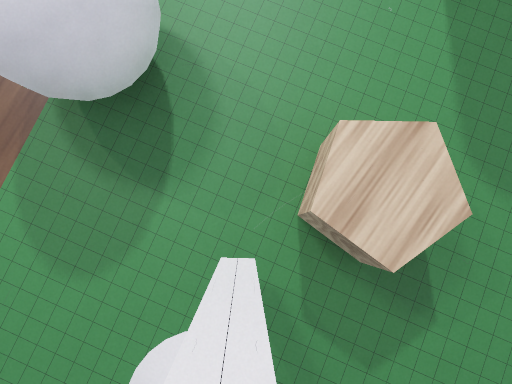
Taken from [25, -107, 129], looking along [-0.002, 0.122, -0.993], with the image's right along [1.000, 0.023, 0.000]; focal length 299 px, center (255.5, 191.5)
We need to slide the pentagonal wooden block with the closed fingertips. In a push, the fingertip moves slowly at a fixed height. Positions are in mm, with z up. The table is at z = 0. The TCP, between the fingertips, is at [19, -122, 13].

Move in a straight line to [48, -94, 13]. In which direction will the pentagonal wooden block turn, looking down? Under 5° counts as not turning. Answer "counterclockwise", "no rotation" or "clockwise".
clockwise
